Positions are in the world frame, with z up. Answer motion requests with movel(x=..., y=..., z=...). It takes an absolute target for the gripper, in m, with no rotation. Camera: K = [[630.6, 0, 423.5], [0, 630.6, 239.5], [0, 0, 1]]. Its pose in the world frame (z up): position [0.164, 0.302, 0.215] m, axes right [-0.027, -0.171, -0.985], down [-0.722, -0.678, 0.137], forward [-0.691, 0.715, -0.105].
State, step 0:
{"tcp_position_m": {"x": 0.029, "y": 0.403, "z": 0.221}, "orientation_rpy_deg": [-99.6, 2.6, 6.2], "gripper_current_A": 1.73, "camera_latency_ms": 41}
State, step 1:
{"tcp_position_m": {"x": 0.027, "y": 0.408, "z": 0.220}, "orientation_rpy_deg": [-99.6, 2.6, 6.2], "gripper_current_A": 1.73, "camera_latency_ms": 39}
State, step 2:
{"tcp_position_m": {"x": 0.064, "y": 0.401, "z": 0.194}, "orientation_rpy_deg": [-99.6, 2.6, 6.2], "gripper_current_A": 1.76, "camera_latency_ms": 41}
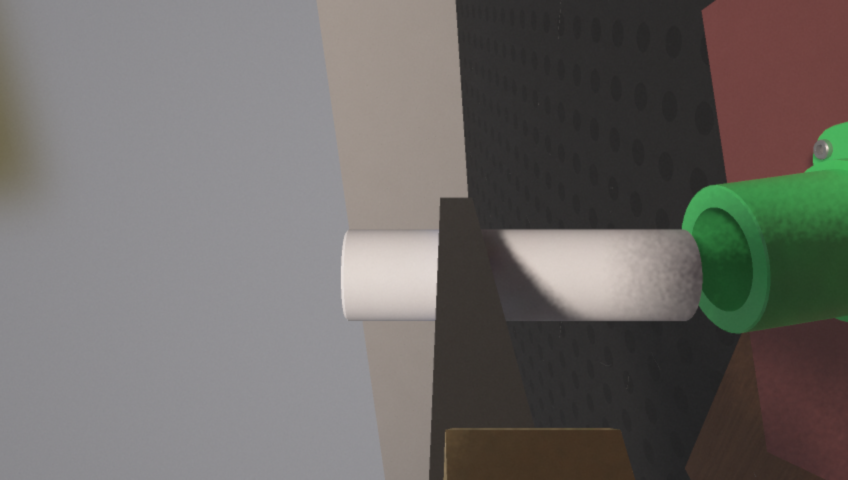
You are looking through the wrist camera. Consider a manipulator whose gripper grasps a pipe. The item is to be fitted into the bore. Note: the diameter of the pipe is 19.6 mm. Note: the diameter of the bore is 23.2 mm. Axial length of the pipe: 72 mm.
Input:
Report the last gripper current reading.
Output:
1.76 A

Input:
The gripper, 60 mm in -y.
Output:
movel(x=0.064, y=0.341, z=0.194)
